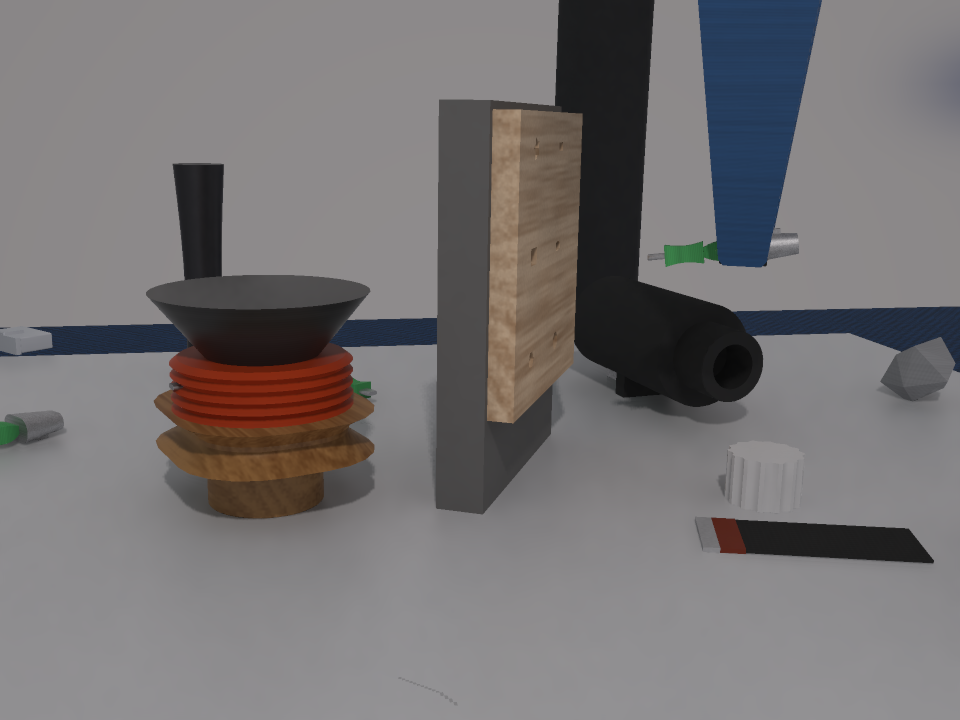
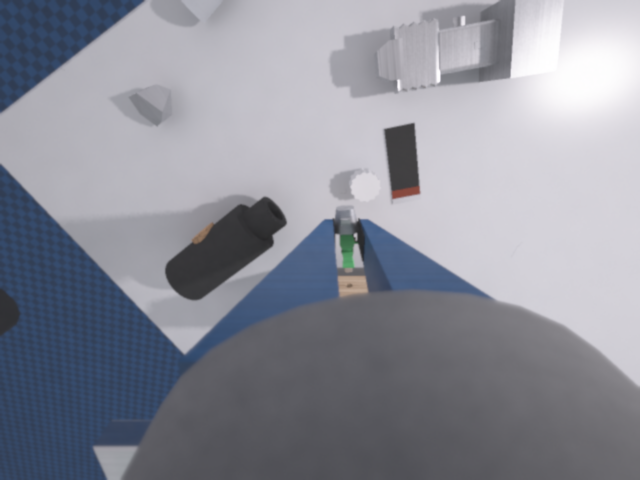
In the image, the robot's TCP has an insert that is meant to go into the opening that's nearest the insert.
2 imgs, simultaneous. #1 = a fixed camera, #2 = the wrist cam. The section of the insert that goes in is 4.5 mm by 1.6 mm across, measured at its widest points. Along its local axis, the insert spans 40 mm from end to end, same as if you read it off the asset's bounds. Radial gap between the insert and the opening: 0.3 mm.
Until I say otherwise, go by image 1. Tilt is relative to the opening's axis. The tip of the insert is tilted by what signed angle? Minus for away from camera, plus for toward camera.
+4°
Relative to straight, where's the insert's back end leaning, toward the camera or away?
It's leaning away from the camera.
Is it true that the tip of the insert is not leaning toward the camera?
No
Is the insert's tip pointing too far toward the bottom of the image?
Yes
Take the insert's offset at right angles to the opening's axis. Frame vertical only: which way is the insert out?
Toward the bottom
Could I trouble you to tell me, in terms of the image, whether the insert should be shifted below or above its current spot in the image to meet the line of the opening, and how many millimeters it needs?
Above, 2.0 mm
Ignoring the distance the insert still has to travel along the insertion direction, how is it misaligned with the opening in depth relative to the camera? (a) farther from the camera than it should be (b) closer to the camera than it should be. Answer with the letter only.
a
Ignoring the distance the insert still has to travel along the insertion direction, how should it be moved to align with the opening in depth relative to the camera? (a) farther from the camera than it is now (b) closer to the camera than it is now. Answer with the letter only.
b
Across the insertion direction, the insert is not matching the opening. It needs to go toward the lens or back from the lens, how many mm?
Toward the lens, 2.9 mm.
